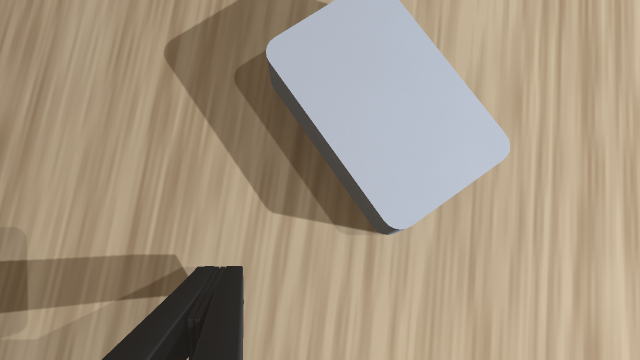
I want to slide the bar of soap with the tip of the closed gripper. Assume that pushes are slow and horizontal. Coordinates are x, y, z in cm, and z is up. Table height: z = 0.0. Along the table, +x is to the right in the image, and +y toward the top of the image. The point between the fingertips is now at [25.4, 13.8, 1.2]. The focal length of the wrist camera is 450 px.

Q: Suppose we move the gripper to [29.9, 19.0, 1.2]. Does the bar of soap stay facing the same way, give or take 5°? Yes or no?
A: Yes

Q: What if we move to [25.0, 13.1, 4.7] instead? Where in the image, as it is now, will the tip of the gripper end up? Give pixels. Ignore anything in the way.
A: [175, 319]

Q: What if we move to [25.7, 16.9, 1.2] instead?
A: [231, 193]
